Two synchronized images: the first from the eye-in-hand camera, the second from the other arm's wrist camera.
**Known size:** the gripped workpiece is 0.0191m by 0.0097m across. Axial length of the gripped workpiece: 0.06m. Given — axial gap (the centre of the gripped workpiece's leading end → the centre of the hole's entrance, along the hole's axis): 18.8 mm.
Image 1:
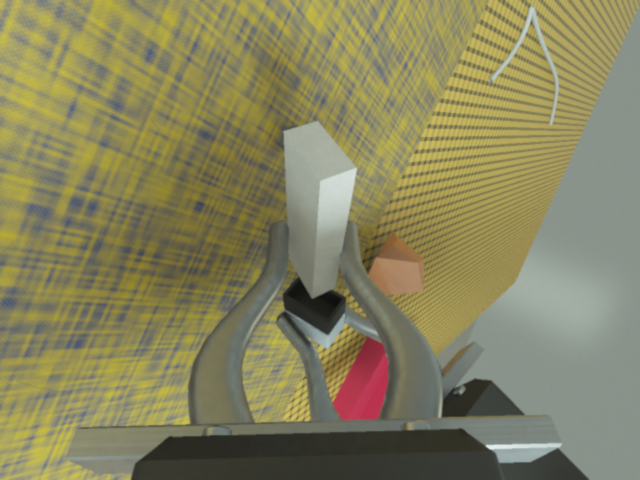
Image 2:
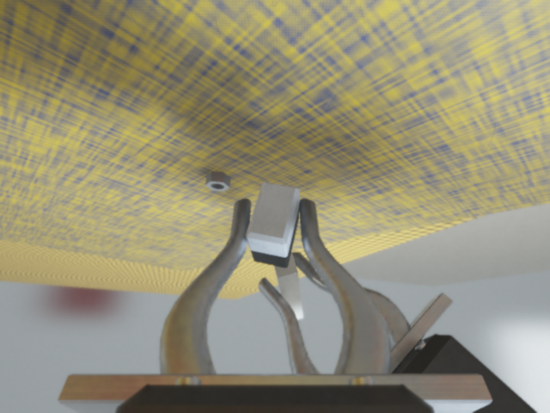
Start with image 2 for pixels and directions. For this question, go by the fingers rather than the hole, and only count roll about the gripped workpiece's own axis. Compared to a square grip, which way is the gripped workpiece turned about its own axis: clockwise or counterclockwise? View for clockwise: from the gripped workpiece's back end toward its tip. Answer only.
Counterclockwise
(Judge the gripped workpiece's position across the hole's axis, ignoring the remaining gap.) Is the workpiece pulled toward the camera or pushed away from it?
pulled
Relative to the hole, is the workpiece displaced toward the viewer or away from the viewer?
Toward the viewer
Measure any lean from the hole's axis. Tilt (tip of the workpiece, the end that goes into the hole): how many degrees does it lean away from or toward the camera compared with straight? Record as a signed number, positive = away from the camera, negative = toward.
7.7°
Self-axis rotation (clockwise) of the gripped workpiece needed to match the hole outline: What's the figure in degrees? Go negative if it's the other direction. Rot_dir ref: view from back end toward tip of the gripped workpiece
-27.3
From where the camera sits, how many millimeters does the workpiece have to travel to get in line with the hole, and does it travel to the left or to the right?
1.7 mm, to the left
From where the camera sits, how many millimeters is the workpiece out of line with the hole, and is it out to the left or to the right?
1.7 mm, to the right
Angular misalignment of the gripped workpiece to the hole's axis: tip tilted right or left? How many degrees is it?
Left, 2.5°
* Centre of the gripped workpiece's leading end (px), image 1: (311, 272)
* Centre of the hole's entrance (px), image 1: (314, 296)
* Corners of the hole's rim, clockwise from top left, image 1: (302, 276), (342, 298), (327, 319), (286, 294)
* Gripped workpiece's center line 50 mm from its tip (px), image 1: (317, 178)
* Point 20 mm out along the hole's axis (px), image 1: (313, 267)
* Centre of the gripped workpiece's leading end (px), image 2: (282, 257)
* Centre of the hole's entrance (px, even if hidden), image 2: (276, 238)
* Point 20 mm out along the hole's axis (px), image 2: (279, 256)
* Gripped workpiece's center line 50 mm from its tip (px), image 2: (290, 298)
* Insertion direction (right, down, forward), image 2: [-0.06, -0.52, -0.85]
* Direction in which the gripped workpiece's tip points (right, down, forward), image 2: [-0.11, -0.62, -0.77]
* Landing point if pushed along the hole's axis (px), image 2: (281, 239)
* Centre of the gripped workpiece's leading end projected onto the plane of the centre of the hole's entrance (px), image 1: (312, 300)
